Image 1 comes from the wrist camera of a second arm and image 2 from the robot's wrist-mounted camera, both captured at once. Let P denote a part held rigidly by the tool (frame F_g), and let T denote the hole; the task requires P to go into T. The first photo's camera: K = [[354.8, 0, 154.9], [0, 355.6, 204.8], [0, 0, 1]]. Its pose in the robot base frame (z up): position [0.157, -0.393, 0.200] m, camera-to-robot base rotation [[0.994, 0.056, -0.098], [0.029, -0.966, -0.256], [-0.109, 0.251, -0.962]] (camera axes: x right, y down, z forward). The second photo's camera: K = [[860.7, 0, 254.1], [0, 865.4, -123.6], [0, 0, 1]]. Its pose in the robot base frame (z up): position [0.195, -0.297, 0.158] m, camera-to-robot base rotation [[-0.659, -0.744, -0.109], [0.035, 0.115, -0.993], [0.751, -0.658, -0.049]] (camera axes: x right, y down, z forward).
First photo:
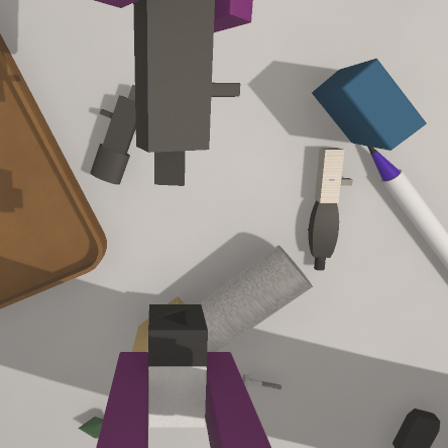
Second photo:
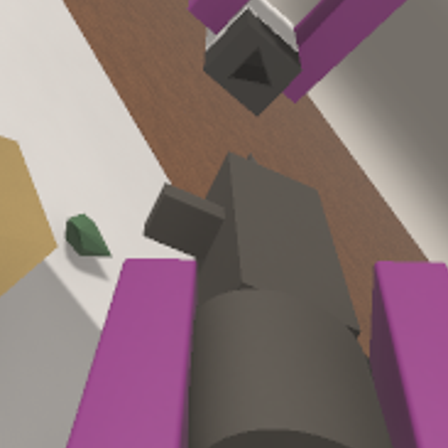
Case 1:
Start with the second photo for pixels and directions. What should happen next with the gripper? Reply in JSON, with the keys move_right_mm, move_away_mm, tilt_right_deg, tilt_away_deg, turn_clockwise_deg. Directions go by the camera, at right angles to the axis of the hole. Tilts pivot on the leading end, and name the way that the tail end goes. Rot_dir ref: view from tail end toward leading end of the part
{"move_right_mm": 0.9, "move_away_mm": -2.9, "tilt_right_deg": -3, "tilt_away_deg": 3, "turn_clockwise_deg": 16}
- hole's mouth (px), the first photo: (176, 316)
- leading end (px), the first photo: (171, 183)
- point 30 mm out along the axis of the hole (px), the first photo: (178, 182)
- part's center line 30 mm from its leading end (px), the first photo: (172, 27)
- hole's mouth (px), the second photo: (252, 71)
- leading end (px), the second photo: (251, 177)
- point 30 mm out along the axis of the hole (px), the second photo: (257, 159)
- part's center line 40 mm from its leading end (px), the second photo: (284, 388)
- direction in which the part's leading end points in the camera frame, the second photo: [-0.08, -0.12, 0.99]
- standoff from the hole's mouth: 29.3 mm
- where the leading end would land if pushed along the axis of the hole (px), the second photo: (247, 87)
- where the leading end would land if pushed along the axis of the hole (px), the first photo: (169, 310)
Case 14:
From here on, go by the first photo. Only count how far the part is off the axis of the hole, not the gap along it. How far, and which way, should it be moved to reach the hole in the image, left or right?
1.5 mm right
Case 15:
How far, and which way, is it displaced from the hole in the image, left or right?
1.5 mm left
